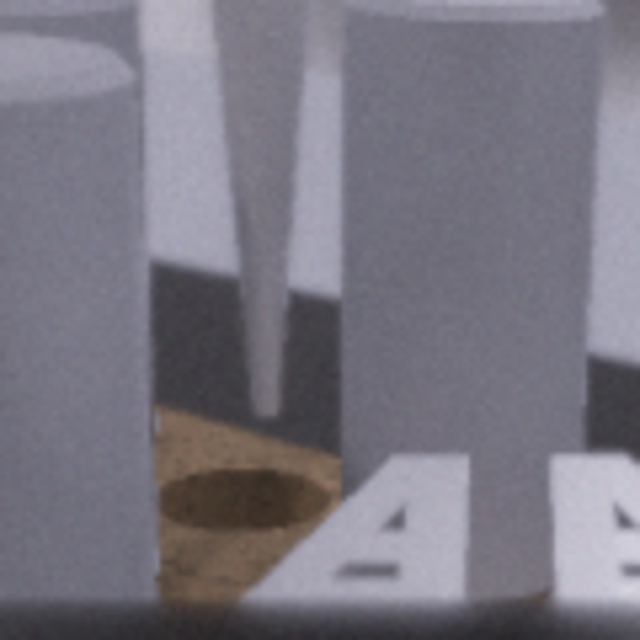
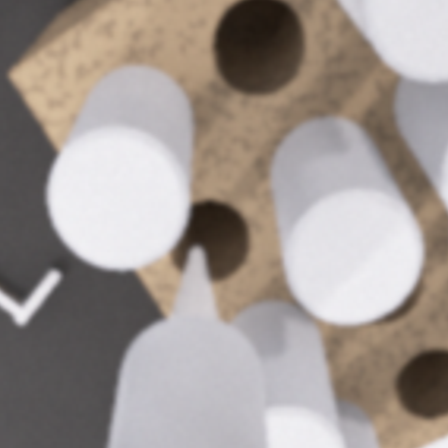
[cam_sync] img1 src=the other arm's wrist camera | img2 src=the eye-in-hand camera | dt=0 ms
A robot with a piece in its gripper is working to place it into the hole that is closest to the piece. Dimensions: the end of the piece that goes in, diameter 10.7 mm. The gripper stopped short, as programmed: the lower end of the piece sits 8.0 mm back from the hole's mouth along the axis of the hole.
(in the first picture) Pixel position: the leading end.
(266, 413)
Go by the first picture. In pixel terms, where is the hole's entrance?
(242, 498)
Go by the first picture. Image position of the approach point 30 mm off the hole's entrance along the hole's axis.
(235, 160)
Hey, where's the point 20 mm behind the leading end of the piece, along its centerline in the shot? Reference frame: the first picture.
(262, 185)
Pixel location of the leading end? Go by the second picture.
(196, 253)
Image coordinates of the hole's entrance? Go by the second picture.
(208, 242)
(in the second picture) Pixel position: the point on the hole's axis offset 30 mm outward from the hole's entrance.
(208, 303)
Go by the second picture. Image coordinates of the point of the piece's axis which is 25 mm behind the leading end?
(194, 306)
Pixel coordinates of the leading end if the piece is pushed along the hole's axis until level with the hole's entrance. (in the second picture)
(197, 238)
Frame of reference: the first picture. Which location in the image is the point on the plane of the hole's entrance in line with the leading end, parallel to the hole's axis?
(267, 498)
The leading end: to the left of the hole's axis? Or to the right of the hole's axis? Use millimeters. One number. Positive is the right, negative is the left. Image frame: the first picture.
2.2
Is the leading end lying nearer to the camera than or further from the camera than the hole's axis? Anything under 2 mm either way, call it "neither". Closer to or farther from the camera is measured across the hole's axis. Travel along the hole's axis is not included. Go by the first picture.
neither
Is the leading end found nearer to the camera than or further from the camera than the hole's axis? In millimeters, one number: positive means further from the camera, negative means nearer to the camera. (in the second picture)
-0.6
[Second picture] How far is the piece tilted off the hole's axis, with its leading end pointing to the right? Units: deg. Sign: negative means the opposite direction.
0
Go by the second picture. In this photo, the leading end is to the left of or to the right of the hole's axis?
Left
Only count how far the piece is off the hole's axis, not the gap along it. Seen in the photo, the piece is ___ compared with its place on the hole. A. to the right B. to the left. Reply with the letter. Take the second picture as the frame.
B
